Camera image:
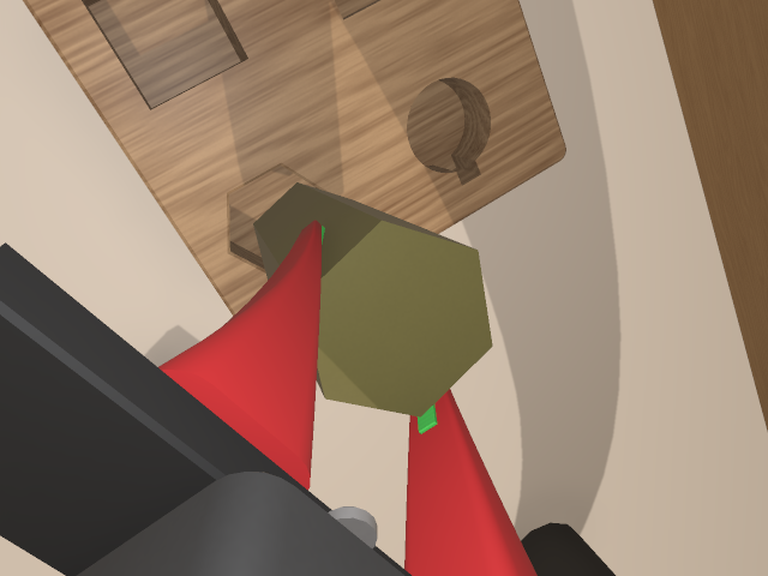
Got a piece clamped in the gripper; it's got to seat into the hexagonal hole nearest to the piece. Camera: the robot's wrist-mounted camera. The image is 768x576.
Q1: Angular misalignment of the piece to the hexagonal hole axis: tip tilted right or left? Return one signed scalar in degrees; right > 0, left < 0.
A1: 2
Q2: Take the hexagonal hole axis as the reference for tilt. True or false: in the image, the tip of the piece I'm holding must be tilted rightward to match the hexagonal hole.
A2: False
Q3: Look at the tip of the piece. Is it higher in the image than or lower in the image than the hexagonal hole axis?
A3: lower
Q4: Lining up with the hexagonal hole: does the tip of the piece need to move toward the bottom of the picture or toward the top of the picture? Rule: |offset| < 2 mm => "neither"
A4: neither
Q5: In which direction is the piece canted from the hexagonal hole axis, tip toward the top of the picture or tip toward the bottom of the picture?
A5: down
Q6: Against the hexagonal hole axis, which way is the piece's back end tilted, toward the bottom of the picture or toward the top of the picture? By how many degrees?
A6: up, 4 deg
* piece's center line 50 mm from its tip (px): (343, 269)
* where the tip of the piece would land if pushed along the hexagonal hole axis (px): (296, 225)
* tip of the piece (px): (310, 240)
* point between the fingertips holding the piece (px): (370, 288)
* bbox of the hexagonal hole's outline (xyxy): [229, 169, 329, 274]
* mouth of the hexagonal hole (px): (280, 223)
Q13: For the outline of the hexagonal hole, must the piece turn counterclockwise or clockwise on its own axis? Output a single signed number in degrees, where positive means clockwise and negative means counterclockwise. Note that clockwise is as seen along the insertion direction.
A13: 14
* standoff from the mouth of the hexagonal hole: 24.1 mm
